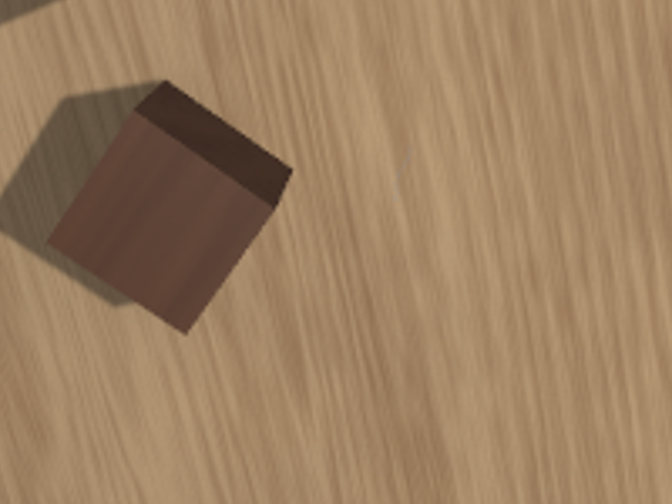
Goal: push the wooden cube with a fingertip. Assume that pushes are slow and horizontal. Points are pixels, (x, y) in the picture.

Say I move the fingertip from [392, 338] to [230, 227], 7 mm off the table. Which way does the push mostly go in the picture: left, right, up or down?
left

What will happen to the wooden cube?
It slides along with almost no turn.
